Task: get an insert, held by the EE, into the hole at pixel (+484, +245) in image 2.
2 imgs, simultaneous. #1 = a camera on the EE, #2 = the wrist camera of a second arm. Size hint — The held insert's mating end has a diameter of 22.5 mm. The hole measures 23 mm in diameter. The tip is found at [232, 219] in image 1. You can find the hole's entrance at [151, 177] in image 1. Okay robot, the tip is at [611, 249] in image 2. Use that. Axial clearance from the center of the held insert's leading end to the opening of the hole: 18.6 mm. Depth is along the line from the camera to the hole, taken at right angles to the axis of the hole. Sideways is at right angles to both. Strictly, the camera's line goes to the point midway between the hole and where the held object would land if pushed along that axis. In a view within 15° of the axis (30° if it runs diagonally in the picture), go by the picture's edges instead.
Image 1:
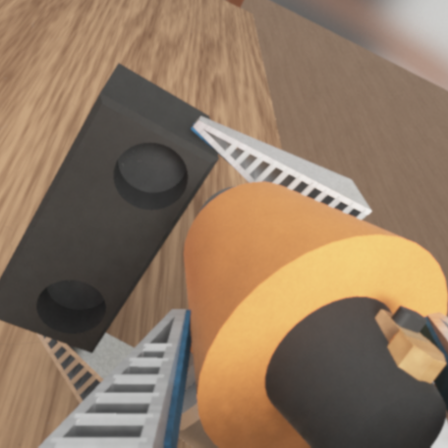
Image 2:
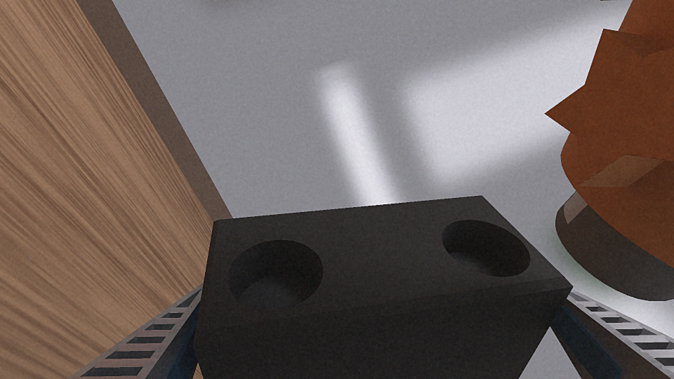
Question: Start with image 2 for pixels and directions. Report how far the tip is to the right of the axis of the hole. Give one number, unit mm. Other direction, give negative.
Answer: 22.6

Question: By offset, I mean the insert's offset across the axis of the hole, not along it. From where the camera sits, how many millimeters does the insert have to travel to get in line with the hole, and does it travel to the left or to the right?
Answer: 22.6 mm, to the left

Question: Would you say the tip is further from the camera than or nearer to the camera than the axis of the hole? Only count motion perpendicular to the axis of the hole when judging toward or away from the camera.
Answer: Nearer

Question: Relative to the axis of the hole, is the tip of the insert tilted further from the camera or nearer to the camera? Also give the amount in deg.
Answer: Further, 3 deg
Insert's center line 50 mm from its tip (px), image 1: [317, 337]
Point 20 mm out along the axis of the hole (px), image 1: [147, 206]
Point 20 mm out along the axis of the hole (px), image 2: [506, 183]
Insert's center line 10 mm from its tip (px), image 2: [654, 215]
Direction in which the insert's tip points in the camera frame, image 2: [-0.18, 0.71, 0.68]
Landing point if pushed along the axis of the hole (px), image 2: [572, 311]
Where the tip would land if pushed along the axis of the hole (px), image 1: [225, 192]

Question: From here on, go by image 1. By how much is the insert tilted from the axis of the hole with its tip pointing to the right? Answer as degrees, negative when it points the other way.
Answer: -14
